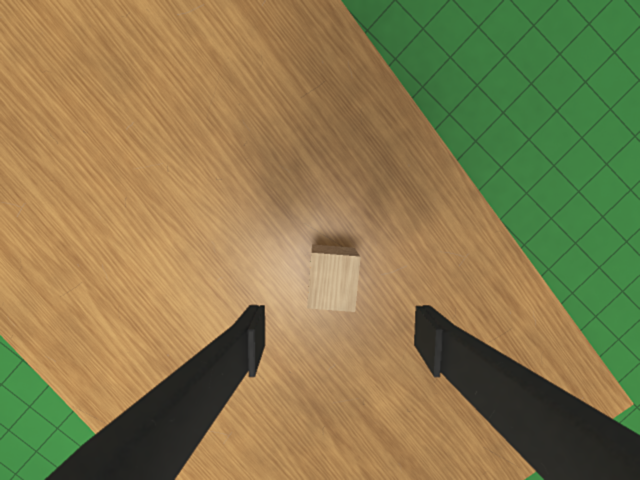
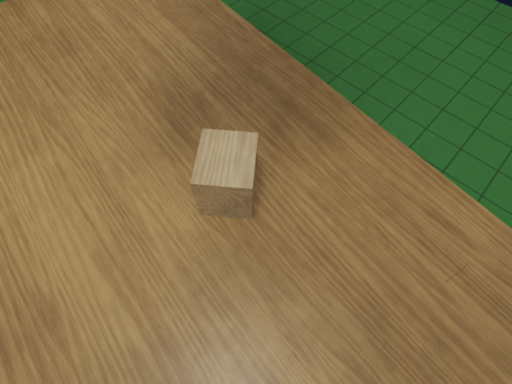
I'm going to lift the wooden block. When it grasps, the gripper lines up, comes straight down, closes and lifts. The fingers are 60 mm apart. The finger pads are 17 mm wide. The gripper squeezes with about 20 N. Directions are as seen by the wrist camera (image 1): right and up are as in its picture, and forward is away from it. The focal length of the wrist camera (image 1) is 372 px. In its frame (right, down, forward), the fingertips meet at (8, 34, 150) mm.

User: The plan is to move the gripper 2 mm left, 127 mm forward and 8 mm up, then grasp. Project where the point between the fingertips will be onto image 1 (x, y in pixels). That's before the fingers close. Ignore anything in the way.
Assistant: (327, 275)

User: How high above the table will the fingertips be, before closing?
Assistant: 8 mm

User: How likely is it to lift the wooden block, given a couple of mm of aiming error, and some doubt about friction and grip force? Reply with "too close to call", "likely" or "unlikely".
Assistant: likely

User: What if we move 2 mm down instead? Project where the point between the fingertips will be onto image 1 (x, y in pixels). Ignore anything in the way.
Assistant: (340, 330)

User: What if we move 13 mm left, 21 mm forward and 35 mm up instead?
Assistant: (308, 239)

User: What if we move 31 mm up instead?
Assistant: (340, 248)

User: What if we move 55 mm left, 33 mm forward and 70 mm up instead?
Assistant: (224, 166)
